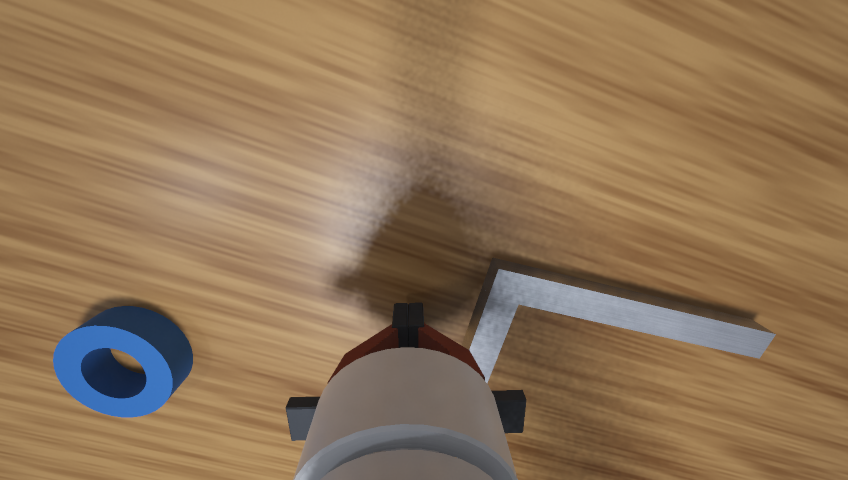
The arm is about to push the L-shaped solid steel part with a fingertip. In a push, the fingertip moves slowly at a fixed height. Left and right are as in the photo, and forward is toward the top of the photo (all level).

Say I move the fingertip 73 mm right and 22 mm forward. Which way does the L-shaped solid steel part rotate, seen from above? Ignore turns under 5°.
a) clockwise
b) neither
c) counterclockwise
a

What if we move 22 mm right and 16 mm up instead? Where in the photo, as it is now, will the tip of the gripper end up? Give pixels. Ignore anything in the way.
[453, 341]

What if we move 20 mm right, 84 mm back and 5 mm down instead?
[443, 433]

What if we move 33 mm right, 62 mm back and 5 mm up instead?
[467, 418]

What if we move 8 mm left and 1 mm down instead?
[393, 323]
